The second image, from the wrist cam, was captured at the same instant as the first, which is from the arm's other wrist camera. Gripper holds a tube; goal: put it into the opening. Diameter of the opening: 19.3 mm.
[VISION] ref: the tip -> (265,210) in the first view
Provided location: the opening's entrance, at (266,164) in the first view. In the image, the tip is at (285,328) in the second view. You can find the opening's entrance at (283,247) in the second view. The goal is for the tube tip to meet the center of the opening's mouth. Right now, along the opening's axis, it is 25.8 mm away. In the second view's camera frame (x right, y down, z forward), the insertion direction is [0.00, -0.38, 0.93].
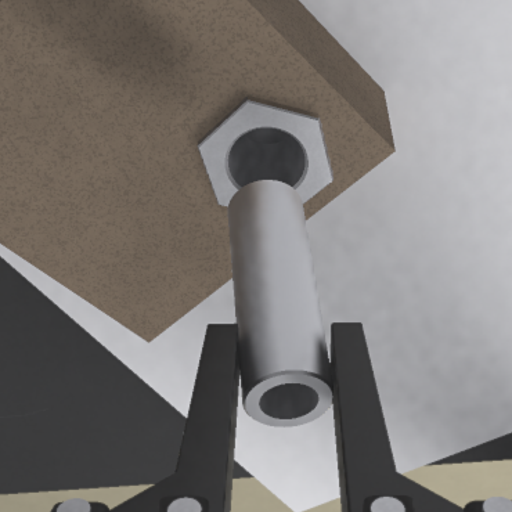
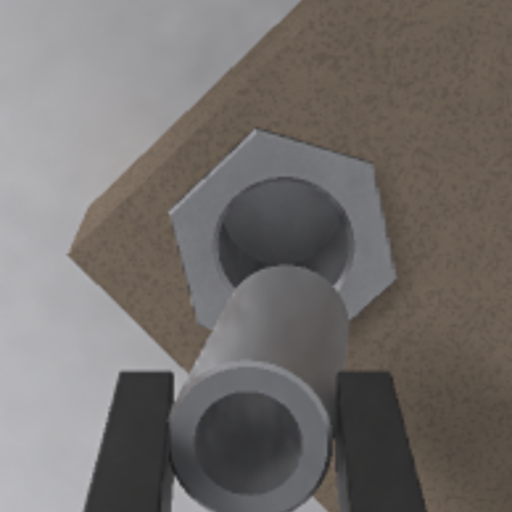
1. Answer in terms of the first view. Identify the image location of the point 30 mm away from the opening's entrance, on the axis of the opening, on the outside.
(265,237)
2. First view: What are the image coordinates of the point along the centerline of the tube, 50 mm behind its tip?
(287,387)
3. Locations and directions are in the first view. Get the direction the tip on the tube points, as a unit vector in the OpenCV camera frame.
[-0.08, -0.76, 0.64]
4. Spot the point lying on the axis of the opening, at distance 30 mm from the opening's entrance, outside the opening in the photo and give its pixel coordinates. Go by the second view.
(287,306)
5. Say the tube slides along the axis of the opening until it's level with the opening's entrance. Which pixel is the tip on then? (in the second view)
(282,276)
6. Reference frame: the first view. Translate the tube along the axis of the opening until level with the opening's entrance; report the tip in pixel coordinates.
(266,149)
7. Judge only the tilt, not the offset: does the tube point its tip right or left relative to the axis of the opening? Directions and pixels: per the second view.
Right
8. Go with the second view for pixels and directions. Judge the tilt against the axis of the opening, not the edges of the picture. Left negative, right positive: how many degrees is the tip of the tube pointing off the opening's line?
4.8°
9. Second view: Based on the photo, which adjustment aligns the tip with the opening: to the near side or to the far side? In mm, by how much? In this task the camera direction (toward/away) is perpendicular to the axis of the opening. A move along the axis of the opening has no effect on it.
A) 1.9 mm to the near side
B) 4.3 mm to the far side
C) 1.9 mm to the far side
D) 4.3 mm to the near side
D
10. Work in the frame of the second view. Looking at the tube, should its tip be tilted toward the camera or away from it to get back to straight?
toward
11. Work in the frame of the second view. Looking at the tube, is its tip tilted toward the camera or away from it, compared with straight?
away
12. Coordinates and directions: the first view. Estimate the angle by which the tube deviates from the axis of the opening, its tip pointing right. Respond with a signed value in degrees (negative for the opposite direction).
-5.3
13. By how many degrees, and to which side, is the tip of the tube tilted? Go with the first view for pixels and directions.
5.3° to the left
